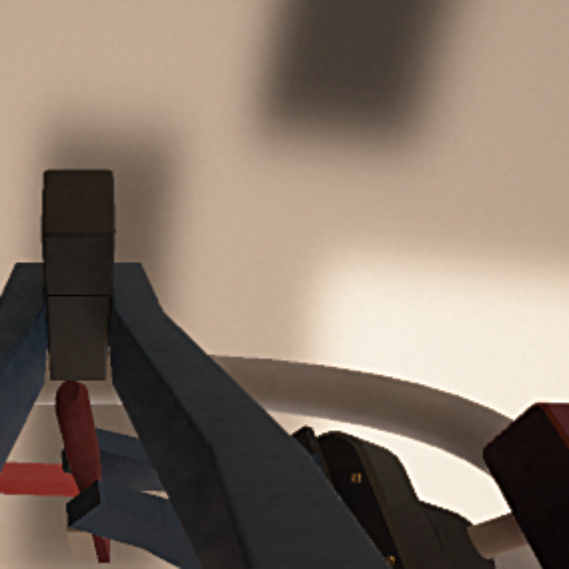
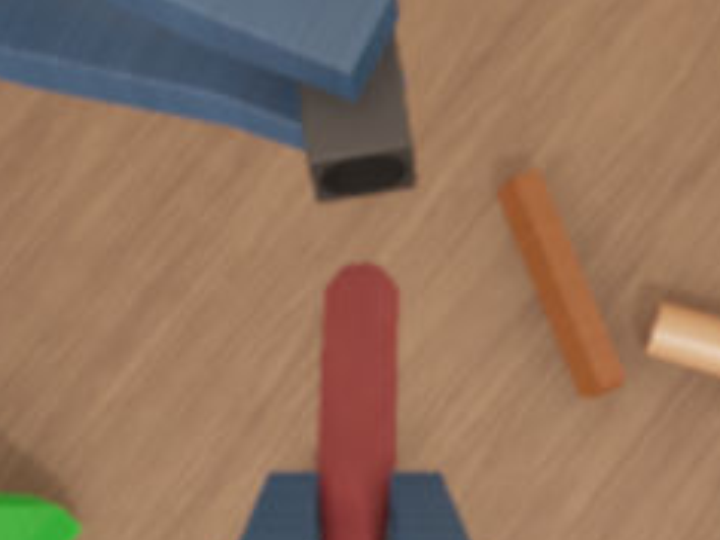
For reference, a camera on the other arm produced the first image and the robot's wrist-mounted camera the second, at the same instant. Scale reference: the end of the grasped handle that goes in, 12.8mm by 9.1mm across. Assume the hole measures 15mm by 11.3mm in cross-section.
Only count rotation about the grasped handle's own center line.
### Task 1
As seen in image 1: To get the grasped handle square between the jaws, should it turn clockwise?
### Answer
no

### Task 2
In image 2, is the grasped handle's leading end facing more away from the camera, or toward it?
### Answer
away

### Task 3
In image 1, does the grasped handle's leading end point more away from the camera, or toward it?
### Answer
toward

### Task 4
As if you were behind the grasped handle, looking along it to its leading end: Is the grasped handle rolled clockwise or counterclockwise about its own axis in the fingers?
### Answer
counterclockwise

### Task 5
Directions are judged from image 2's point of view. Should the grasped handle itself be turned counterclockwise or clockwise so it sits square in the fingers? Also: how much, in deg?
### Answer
9° clockwise
